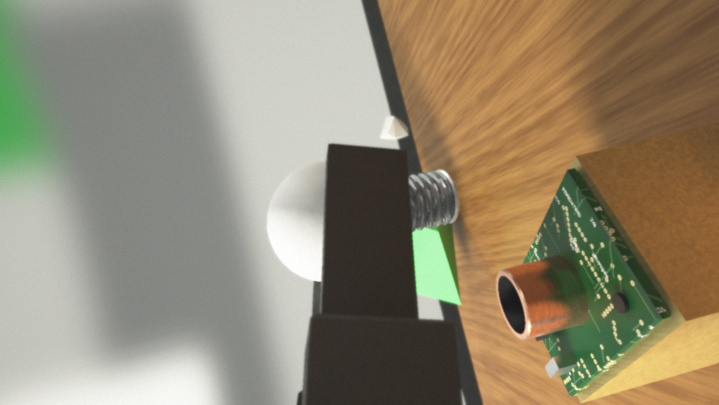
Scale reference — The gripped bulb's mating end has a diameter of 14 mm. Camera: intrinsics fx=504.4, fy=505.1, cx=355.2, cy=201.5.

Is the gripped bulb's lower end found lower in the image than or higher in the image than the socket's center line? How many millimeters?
higher, 29.5 mm
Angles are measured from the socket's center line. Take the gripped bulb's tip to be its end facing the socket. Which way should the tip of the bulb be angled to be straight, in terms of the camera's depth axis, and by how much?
Toward the camera, 10°
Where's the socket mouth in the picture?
(511, 304)
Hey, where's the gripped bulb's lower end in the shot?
(446, 196)
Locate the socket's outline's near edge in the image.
(522, 305)
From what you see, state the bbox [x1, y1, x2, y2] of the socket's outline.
[497, 275, 525, 334]
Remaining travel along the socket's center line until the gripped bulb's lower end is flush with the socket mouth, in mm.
9.1 mm
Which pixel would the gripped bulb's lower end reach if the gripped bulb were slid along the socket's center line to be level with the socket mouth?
(481, 187)
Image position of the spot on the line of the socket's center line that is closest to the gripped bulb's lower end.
(476, 313)
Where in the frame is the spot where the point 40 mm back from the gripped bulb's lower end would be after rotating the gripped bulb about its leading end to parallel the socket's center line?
(287, 233)
